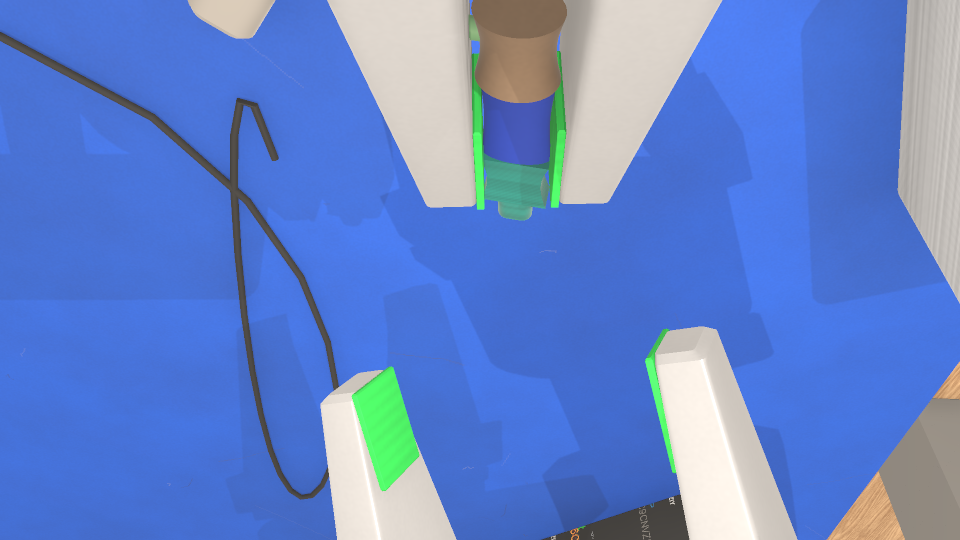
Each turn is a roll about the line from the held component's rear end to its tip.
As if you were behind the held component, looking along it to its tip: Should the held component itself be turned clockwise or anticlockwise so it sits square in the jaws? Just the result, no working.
Anticlockwise
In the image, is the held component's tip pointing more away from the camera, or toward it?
Away
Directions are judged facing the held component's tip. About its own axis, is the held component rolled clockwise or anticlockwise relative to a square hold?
Anticlockwise
